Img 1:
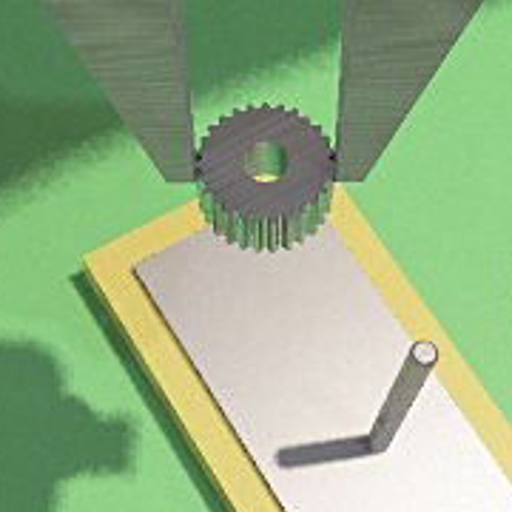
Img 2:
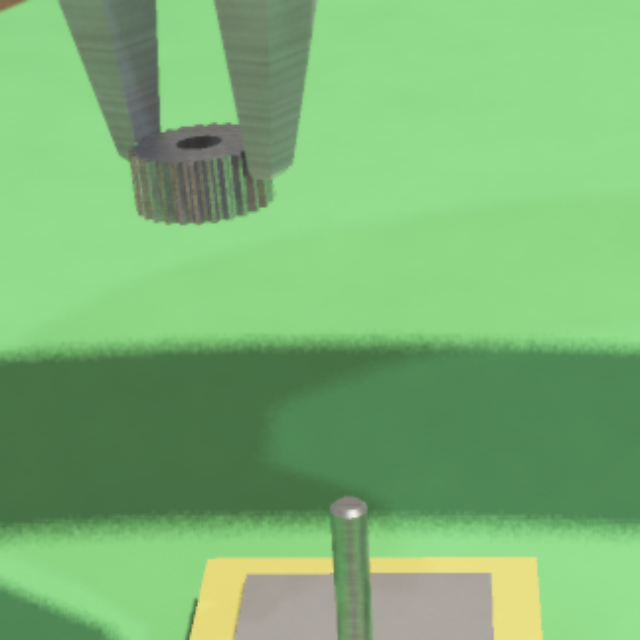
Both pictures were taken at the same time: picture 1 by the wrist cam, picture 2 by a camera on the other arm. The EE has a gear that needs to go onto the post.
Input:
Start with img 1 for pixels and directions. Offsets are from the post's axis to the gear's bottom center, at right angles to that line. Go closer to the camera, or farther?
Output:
Closer.

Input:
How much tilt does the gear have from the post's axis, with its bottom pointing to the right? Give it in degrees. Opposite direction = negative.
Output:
5

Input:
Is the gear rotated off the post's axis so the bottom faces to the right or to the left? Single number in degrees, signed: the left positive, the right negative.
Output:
-5

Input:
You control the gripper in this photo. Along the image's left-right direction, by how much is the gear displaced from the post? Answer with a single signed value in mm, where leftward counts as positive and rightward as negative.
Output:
+33.8 mm
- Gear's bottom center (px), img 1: (265, 194)
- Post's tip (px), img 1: (424, 352)
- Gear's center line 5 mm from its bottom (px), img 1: (265, 177)
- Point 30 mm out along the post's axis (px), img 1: (460, 284)
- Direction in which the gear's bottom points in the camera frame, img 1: [0.02, 0.39, 0.92]
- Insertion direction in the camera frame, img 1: [-0.05, 0.36, 0.93]
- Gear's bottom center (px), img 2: (206, 202)
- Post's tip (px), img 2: (348, 503)
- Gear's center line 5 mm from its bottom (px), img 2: (202, 170)
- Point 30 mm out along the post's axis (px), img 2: (338, 319)
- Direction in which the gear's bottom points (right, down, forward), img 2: [0.09, 0.93, 0.36]
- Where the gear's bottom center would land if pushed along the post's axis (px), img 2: (224, 417)
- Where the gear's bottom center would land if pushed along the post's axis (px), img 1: (252, 292)

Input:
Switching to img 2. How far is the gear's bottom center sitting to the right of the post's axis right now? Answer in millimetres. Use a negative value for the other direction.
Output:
-18.0

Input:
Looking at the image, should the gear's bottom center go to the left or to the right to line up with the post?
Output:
Right
